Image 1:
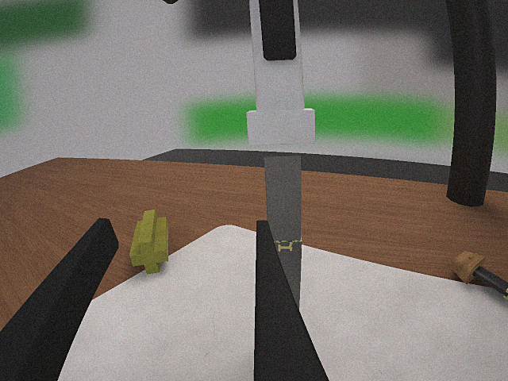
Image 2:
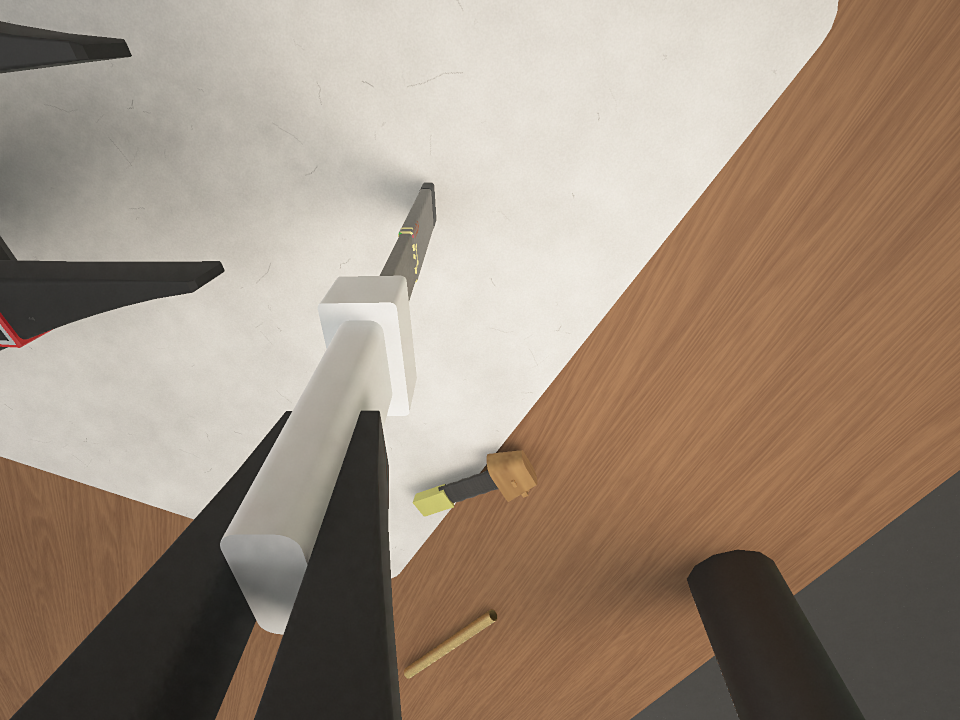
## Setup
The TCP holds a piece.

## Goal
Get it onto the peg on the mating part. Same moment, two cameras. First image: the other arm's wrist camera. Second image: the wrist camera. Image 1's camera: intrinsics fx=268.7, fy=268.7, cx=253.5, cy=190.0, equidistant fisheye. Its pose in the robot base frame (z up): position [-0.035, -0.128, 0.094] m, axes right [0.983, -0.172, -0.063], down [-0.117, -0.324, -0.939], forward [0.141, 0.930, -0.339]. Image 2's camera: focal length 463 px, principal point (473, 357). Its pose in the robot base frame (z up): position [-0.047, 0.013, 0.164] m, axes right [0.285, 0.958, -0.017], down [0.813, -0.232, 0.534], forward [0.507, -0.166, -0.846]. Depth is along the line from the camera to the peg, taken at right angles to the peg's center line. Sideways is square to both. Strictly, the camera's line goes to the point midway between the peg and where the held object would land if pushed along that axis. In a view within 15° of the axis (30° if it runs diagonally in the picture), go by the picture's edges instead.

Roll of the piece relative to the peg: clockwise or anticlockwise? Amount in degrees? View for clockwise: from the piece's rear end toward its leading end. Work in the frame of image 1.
0 degrees
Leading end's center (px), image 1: (281, 141)
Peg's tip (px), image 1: (282, 155)
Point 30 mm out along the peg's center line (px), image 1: (279, 82)
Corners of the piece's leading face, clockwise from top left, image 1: (251, 139), (311, 137), (315, 143), (248, 145)
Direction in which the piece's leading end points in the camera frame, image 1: [0.06, 0.94, 0.34]
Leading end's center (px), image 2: (379, 331)
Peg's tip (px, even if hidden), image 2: (384, 319)
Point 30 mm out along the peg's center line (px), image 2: (353, 398)
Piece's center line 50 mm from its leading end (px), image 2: (305, 520)
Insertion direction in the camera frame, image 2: [0.02, -0.53, 0.85]
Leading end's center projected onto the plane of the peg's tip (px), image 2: (384, 319)
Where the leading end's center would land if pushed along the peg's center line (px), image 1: (282, 155)
